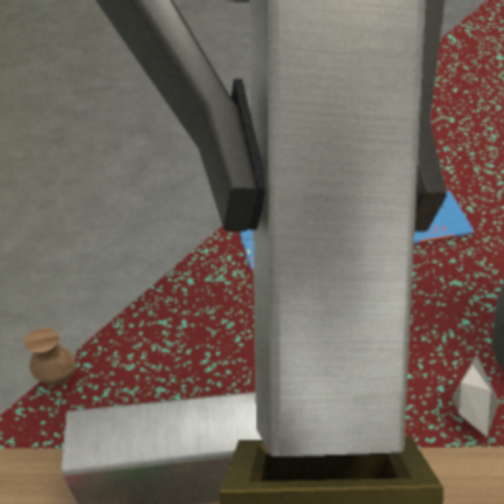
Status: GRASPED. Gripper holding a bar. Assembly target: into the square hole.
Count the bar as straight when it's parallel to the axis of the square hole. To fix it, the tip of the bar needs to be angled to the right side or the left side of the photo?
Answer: It needs to be angled to the right side.

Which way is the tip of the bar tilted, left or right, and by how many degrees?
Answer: Left, 2 degrees

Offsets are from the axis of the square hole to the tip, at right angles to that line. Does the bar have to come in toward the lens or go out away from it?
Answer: in

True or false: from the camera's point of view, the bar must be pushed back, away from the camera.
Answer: False
